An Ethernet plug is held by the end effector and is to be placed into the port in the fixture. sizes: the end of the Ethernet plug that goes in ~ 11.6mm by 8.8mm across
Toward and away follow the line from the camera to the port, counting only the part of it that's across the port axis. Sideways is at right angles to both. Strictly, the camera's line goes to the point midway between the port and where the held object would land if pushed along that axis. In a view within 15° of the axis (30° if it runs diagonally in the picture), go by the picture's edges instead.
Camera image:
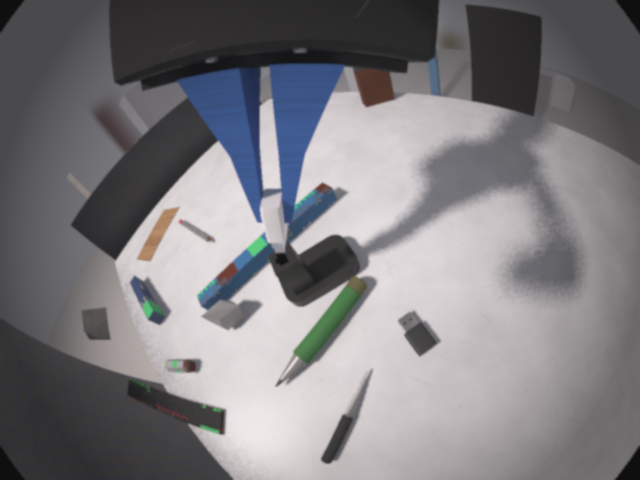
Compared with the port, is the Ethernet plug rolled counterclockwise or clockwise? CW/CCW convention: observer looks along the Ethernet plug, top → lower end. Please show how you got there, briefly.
Across its lower end, its midline runs from [274, 245] to [286, 245]
Matched to the port, that would run from [274, 247] to [286, 243]
So it's rolled about 26° clockwise
=> Clockwise
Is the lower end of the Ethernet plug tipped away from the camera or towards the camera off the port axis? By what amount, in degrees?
14° away
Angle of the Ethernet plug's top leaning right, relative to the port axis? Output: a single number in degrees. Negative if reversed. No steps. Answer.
+15
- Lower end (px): [280, 245]
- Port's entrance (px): [282, 258]
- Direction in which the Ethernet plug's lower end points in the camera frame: [-0.03, 0.57, 0.82]
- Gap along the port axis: 12.7 mm
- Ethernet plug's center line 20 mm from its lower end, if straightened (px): [266, 228]
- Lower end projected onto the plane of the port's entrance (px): [288, 254]
